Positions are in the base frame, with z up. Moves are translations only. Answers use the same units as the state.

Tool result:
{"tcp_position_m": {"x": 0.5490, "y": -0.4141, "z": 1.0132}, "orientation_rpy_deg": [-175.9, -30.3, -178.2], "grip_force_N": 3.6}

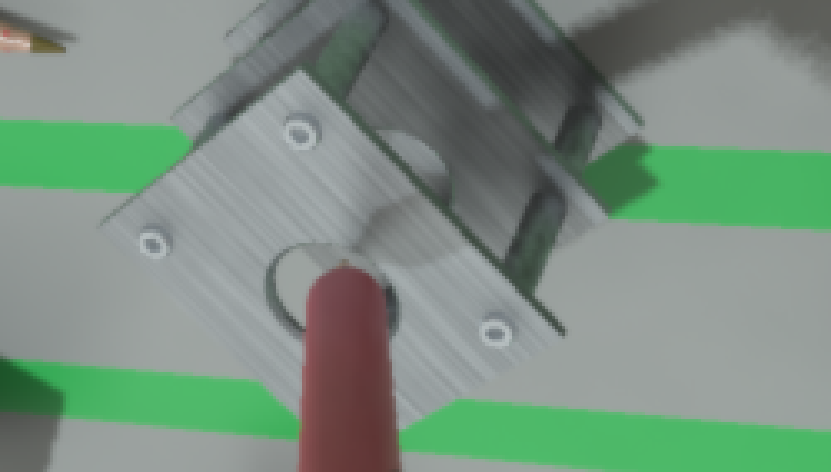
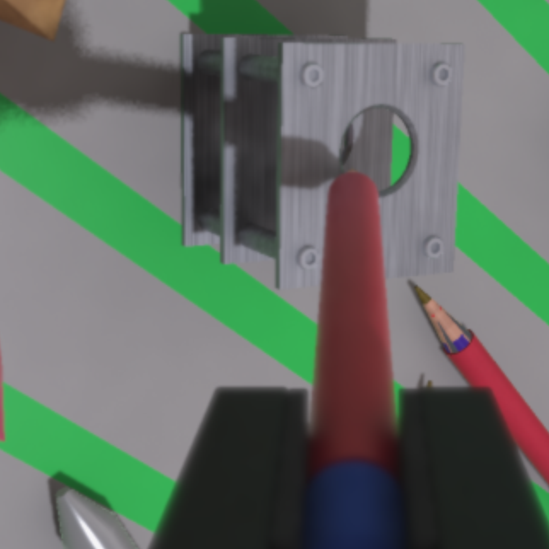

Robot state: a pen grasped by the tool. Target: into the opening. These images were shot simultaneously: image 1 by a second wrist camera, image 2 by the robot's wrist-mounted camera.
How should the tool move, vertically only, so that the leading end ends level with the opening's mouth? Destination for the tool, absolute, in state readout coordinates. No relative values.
{"x": 0.5490, "y": -0.4141, "z": 1.0128}
